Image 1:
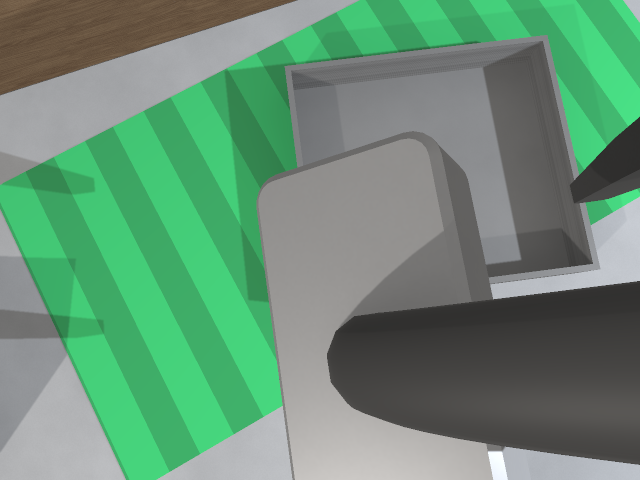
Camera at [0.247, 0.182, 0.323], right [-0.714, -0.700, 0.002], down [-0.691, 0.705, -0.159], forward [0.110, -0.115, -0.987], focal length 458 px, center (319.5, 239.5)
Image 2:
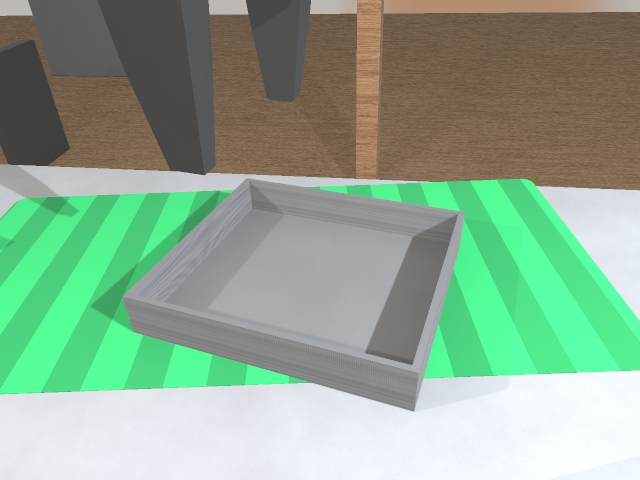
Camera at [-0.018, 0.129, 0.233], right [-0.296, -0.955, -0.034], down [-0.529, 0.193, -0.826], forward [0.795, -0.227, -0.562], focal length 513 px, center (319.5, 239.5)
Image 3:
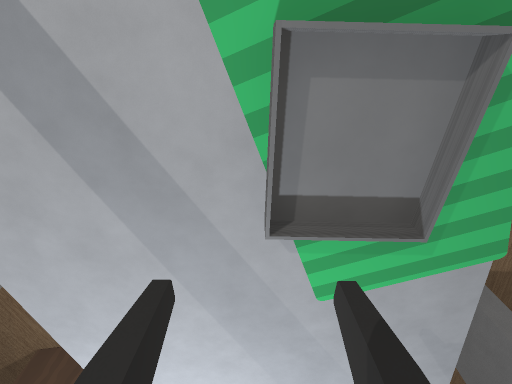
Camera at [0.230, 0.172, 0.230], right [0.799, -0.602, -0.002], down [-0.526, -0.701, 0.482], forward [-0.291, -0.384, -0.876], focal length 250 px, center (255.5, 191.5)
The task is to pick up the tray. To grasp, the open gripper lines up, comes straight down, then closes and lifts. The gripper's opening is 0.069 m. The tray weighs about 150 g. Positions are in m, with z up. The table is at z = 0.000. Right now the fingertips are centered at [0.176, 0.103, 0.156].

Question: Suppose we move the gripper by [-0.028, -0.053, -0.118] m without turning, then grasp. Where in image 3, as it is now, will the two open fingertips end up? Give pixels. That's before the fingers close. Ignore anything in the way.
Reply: [229, 229] and [301, 230]

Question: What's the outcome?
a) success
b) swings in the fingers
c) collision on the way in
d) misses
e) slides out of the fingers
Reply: d
